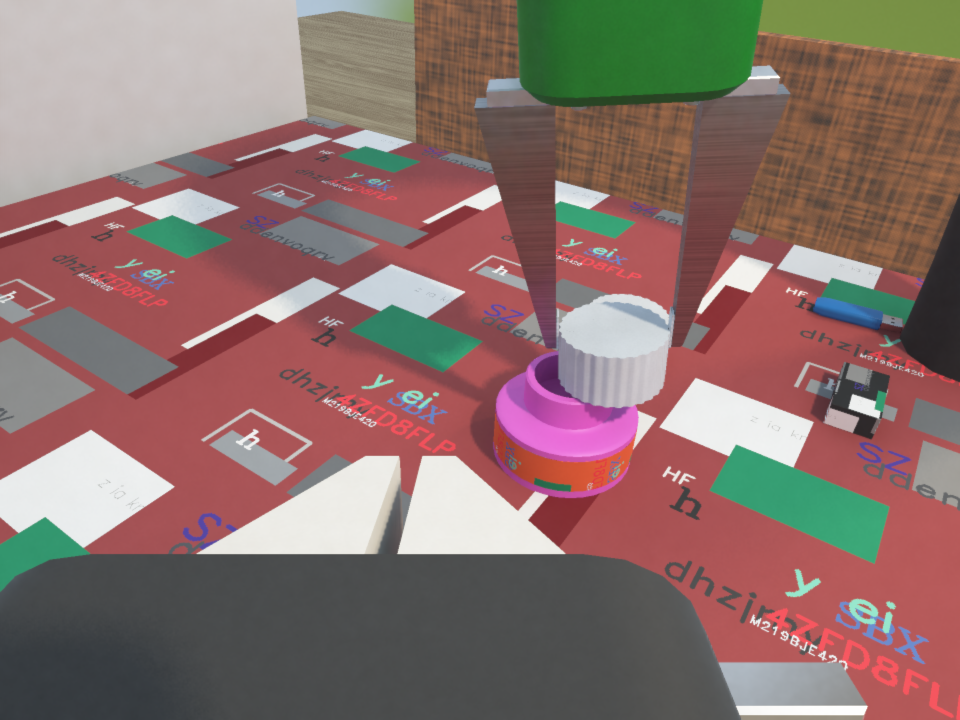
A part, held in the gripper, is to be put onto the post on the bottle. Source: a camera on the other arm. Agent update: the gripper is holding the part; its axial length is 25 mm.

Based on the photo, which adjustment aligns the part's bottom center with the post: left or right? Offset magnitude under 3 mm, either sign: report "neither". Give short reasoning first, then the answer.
Bottom at (610, 375), post at (571, 375)
Gap along the axis ≈ 2.2 mm
Pushed straight on, it lands at (609, 380)
Its miss has a component of 38.7 px right
Scale that way ≈ 2.26 px/mm
Offset = 38.7 / 2.26 = 17.1 mm
Answer: Left
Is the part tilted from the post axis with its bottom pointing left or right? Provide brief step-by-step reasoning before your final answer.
Bottom at (610, 375)
20 mm back along its center line: (613, 337)
If it were straight, that would be at (617, 338)
The difference has a component of 4.3 px left
At about 2.38 px/mm, that's 4.3 / 2.38 = 1.8 mm
Its tail end leans asin(1.8 / 20) = 5° that way, so its bottom points right
Answer: Right
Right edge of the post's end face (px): (615, 382)
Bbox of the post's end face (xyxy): [528, 350, 615, 402]
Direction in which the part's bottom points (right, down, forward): [0.05, 0.83, 0.56]
